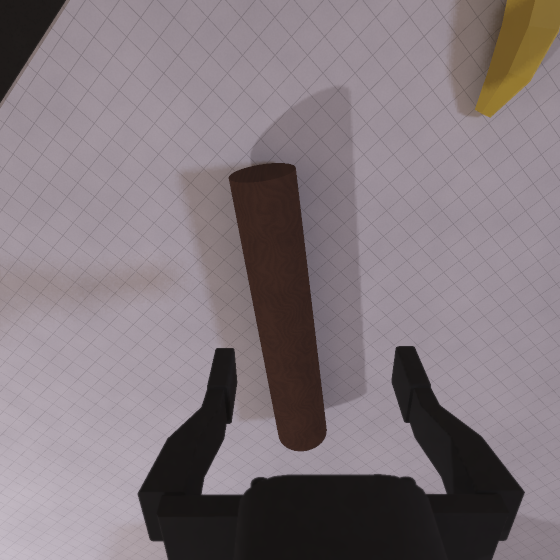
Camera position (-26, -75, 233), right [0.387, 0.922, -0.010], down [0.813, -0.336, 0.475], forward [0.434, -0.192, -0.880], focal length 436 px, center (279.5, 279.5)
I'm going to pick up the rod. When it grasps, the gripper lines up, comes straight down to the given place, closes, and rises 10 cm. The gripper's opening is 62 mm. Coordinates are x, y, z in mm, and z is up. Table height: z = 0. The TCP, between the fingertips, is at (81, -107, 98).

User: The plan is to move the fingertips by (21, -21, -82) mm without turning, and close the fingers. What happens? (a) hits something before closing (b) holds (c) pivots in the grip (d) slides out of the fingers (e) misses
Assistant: b

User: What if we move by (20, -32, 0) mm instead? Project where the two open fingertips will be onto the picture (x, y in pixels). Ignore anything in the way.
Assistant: (190, 421) and (334, 420)

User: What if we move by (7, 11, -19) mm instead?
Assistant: (270, 342) and (412, 340)
